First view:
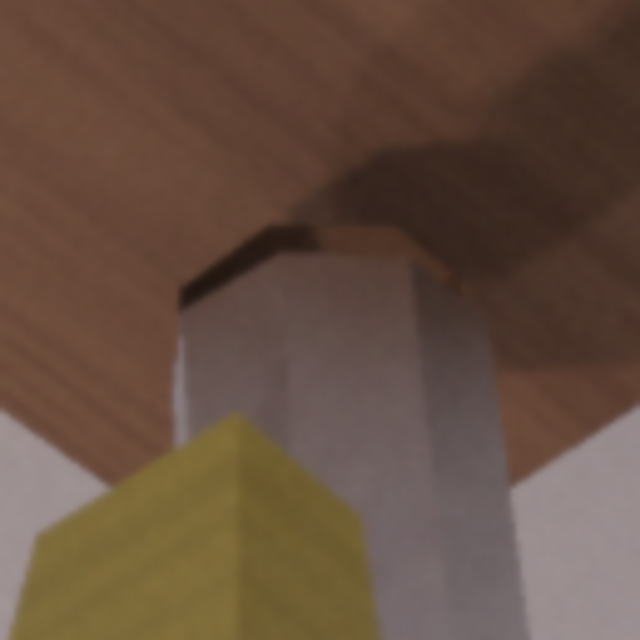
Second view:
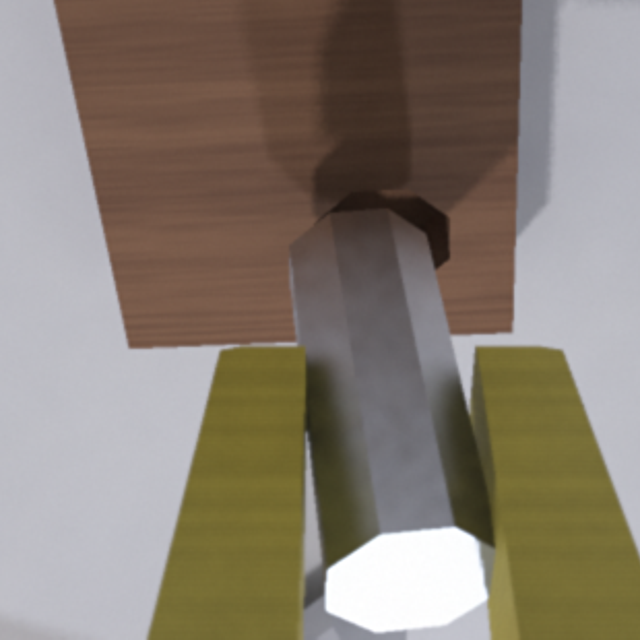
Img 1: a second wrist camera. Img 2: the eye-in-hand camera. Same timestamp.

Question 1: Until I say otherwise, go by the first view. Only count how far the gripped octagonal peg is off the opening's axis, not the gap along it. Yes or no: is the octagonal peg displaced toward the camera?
Yes
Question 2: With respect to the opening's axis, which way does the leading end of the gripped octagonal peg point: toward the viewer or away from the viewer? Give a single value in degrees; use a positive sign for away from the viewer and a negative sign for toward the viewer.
-7
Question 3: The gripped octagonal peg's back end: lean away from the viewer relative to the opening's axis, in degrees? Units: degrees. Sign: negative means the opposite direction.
+7
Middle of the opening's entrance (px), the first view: (325,337)
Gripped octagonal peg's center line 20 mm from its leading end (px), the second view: (391,455)
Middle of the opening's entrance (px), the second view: (382,241)
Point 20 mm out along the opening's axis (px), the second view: (391,418)
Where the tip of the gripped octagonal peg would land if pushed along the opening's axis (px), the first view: (326,280)
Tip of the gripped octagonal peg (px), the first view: (329,355)
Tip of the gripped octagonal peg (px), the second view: (357,259)
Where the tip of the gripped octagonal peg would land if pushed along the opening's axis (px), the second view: (356,224)
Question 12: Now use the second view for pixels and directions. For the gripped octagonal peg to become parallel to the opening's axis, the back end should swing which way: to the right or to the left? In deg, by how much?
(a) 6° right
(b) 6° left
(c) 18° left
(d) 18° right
b
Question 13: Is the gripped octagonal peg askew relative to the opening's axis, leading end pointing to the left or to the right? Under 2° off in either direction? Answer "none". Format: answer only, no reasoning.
Left
